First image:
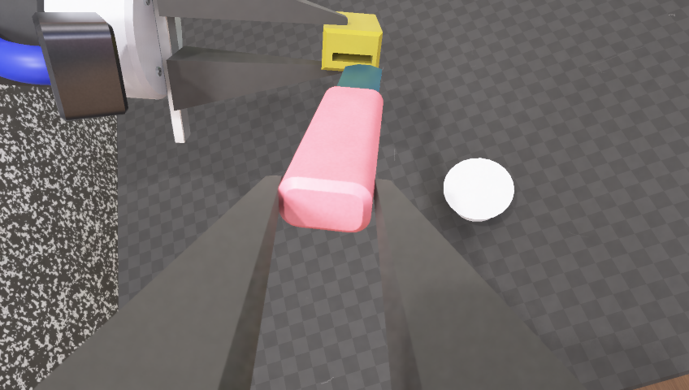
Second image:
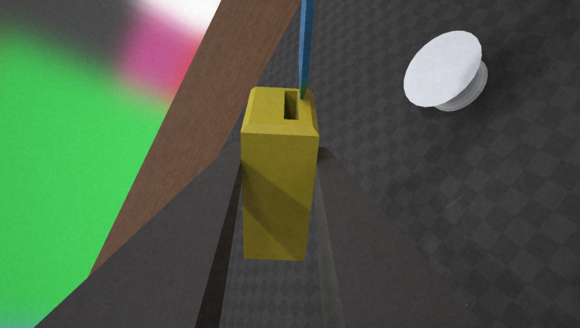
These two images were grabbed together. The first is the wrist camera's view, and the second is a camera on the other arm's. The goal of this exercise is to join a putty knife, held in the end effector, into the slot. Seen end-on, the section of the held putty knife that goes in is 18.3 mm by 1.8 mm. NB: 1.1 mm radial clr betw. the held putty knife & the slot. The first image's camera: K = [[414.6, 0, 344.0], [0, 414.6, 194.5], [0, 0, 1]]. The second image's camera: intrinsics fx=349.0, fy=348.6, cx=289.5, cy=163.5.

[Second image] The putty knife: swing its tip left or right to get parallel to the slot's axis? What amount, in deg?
left, 1 deg
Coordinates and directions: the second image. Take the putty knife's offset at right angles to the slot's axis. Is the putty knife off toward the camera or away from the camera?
away from the camera
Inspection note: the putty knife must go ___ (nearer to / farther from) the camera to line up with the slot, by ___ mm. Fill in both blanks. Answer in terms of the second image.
Nearer to, 6.7 mm
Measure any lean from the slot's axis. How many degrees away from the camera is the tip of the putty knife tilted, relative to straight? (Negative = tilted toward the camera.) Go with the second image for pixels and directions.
8°
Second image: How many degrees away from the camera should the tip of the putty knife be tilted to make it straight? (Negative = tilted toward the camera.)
-8°
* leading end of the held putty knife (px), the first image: (364, 65)
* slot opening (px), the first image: (352, 58)
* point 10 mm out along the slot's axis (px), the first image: (353, 63)
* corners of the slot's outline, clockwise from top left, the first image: (332, 52), (372, 55), (371, 63), (332, 60)
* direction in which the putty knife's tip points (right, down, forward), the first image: [0.11, -0.52, 0.85]
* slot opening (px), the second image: (291, 104)
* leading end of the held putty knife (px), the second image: (301, 94)
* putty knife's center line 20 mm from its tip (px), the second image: (305, 29)
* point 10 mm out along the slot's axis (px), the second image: (293, 71)
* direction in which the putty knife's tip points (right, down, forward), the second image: [-0.04, 0.75, 0.66]
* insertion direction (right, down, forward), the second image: [-0.06, 0.83, 0.56]
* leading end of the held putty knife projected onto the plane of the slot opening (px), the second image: (301, 95)
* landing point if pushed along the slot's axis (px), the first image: (364, 65)
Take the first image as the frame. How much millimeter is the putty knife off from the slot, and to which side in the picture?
5.6 mm to the right
